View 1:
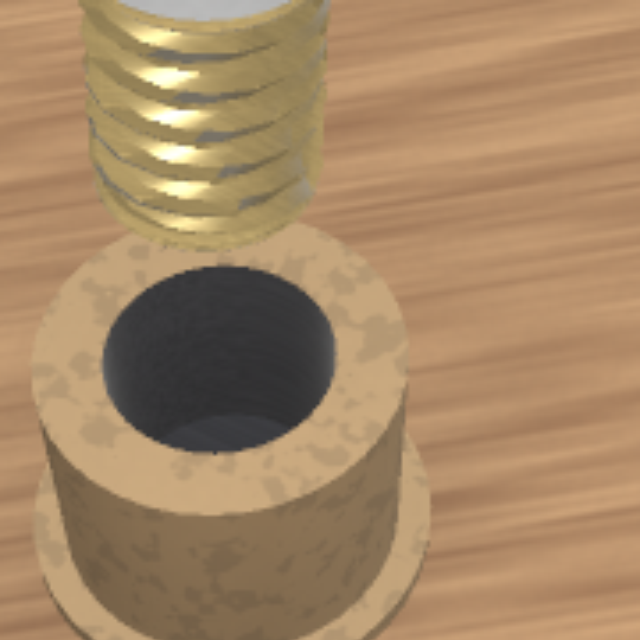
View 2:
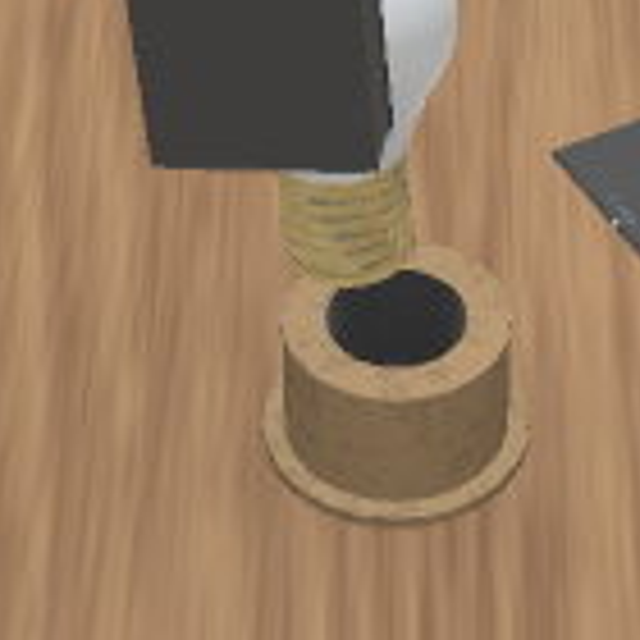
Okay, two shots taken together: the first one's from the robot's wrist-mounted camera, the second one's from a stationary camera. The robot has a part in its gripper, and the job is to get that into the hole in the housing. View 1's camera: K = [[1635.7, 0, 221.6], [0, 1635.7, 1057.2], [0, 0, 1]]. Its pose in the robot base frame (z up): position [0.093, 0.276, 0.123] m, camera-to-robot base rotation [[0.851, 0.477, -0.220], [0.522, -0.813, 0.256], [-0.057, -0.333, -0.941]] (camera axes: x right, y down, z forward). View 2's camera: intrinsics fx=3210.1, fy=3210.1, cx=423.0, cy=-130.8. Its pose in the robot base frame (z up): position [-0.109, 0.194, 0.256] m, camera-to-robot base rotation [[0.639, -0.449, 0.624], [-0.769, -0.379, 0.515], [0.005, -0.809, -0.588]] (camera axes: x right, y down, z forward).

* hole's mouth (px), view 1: (218, 357)
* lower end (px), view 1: (206, 177)
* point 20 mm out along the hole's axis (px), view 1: (191, 20)
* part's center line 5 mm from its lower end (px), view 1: (205, 84)
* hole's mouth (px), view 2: (396, 317)
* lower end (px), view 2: (350, 248)
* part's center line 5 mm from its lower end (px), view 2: (345, 204)
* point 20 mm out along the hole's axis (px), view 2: (396, 151)
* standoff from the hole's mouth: 8.1 mm
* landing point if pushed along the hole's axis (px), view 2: (351, 314)
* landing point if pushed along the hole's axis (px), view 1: (215, 298)

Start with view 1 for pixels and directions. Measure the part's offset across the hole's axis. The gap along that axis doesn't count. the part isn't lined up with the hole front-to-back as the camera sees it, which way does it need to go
forward, toward the camera

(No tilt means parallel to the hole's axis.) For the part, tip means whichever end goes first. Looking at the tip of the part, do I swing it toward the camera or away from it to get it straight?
Away

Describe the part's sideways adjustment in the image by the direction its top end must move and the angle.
Left, 4°

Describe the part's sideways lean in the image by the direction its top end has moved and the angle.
Right, 4°
